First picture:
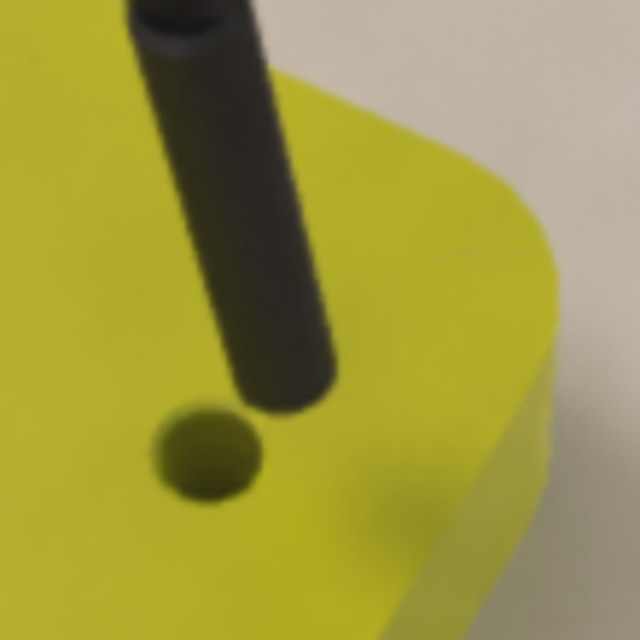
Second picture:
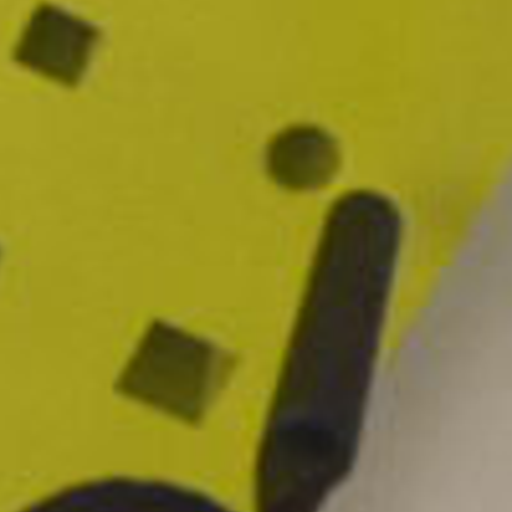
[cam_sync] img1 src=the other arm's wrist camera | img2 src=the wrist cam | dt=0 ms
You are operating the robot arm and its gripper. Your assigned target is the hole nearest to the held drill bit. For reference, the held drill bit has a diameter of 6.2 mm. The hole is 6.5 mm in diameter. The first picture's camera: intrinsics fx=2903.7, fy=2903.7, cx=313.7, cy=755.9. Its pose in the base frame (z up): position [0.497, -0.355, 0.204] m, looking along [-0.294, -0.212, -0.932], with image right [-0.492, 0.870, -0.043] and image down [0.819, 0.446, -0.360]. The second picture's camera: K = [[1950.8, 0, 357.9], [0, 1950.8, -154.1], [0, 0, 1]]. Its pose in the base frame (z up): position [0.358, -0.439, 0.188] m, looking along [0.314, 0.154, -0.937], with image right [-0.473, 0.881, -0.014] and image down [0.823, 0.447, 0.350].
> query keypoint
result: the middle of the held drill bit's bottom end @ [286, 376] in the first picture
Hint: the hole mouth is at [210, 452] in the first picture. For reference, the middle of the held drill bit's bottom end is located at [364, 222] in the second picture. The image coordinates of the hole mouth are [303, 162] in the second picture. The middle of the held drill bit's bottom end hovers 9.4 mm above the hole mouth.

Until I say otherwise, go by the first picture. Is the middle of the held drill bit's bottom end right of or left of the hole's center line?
right

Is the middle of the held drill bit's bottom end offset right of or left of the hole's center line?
right

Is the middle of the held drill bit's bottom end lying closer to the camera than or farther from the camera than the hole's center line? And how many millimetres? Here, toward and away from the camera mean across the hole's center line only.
0.7 mm closer

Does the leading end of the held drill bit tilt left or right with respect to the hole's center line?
right

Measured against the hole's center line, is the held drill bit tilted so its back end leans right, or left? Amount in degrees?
4.9° left

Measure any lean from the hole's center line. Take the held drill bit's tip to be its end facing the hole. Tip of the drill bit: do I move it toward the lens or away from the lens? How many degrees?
Away from the lens, 6.0°

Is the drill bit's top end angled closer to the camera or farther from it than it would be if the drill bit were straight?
It's angled farther from the camera.
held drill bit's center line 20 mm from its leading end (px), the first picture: [229, 161]
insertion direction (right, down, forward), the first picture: [0.04, 0.36, 0.93]
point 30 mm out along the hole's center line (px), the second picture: [285, 381]
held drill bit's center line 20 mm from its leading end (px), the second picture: [331, 351]
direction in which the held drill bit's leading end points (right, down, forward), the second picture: [0.11, -0.26, 0.96]
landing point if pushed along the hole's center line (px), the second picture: [365, 162]
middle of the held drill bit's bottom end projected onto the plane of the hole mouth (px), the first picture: [294, 450]
